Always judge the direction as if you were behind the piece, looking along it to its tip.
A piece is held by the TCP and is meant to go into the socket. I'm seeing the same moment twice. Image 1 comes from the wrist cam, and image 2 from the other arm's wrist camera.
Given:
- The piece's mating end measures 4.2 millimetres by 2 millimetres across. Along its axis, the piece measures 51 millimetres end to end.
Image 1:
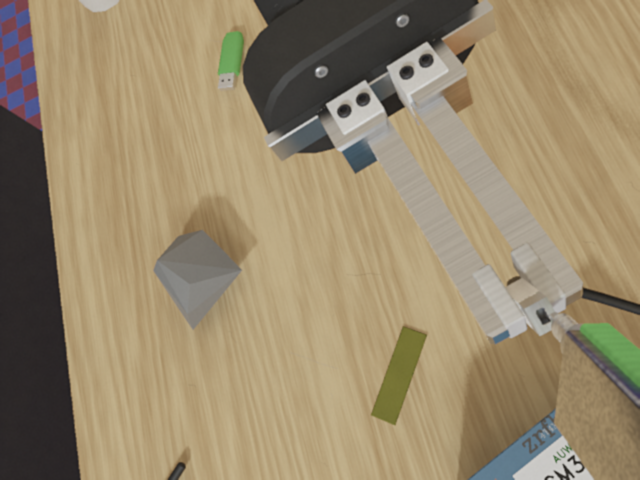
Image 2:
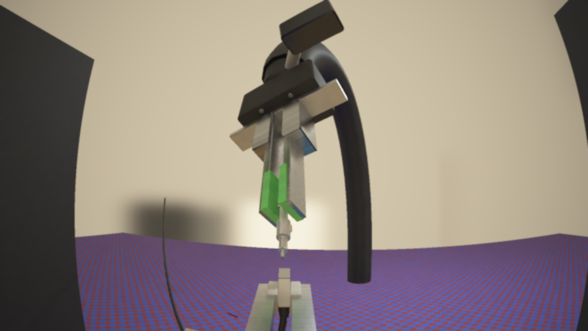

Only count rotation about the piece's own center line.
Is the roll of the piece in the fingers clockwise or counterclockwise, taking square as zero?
Counterclockwise
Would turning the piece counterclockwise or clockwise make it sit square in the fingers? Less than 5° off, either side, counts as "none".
Clockwise
